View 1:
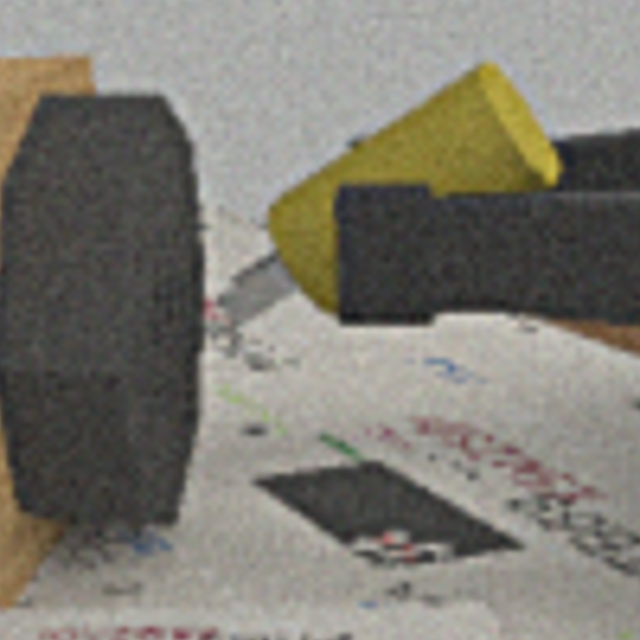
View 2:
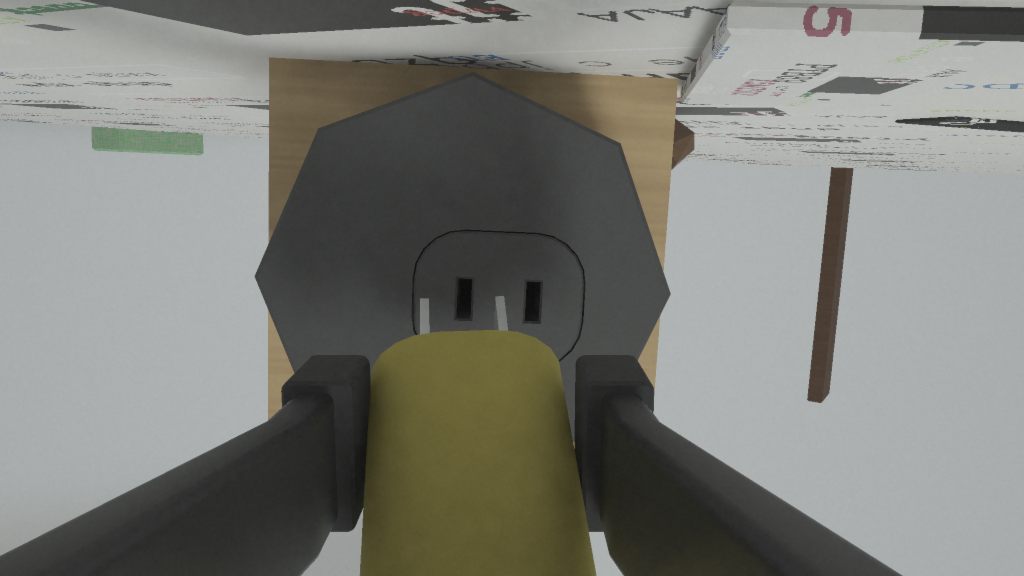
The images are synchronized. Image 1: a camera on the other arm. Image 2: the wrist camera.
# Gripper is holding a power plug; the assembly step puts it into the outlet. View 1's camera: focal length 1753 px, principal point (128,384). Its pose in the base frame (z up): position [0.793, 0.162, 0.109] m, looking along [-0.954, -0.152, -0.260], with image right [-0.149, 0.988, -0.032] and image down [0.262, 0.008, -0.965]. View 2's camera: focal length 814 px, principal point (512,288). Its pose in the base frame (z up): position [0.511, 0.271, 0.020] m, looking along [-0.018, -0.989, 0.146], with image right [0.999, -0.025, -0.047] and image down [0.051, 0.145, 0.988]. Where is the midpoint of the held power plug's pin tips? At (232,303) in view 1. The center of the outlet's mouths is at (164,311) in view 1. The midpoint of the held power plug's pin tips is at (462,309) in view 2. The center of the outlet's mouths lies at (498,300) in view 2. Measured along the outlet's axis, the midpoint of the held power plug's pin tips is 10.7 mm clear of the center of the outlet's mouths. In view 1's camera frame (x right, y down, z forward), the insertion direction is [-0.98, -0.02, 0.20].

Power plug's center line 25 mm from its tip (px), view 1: (353,227)
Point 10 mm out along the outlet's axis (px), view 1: (223,312)
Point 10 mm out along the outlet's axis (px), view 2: (499,309)
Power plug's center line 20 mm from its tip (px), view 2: (467,399)
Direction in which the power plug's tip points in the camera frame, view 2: [-0.09, -0.67, 0.74]
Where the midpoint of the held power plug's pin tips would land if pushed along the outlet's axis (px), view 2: (463,299)
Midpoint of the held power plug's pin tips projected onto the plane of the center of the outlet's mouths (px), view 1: (171,302)
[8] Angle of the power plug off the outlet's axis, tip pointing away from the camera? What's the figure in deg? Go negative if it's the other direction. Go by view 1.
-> 14
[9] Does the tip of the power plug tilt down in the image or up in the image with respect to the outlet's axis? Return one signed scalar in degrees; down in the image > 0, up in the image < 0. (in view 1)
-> 31
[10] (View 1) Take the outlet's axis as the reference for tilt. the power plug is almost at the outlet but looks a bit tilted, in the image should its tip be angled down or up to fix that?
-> its tip should be angled up.
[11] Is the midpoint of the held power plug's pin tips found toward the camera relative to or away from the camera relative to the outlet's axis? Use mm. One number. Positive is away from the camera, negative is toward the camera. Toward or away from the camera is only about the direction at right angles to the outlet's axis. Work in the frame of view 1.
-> 6
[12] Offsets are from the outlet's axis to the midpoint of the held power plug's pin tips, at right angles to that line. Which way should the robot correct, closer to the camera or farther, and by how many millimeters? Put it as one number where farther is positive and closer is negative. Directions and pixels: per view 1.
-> -6 mm
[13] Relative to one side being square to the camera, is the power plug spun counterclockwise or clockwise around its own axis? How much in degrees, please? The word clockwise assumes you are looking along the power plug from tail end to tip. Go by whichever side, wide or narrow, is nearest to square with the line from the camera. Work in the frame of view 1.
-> Hard to tell from this view: probably between 1 deg counterclockwise and 37 deg counterclockwise. A closer look or another angle would help.
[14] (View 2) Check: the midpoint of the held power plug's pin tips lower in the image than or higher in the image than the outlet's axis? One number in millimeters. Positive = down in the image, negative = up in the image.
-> 0
